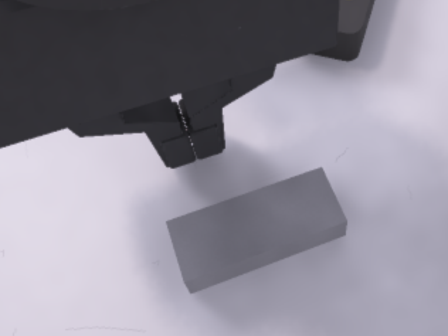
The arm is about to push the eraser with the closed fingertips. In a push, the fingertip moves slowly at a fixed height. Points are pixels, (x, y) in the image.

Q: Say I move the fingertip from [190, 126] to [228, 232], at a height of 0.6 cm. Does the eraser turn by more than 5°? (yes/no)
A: yes
